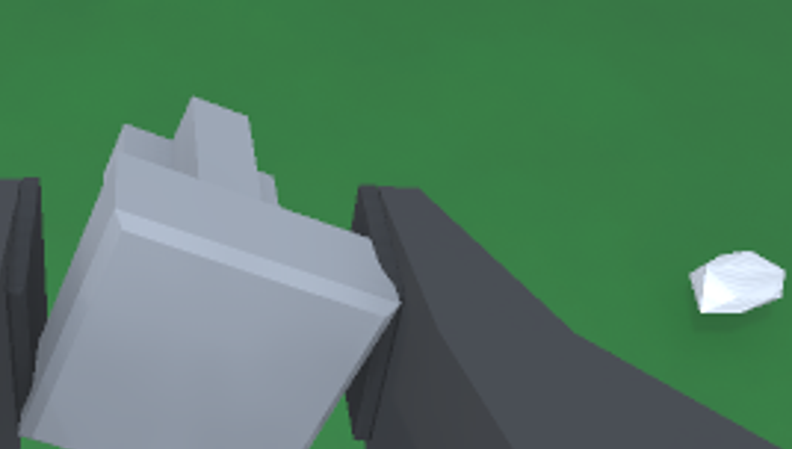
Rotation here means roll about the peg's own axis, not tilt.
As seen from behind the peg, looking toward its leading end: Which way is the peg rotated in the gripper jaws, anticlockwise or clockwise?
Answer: Clockwise
